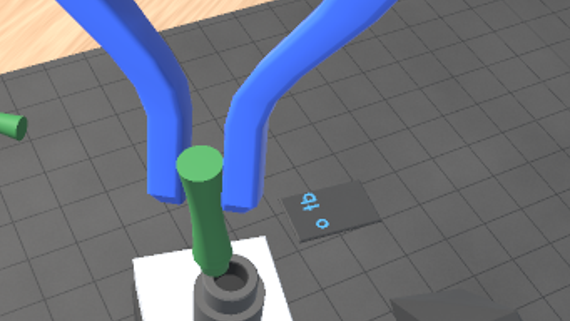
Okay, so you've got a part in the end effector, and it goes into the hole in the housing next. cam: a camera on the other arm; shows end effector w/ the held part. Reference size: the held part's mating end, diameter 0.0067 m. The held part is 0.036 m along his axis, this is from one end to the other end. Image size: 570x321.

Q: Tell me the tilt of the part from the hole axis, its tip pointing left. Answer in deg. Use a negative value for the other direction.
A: -6
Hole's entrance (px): [230, 276]
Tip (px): [214, 265]
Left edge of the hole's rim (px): [214, 274]
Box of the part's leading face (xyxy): [201, 254, 227, 277]
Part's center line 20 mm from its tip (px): [206, 212]
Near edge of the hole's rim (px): [229, 290]
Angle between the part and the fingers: 29°
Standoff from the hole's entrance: 2.9 mm
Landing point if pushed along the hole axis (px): [214, 272]
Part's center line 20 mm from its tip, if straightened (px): [217, 212]
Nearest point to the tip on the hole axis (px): [231, 269]
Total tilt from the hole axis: 6°
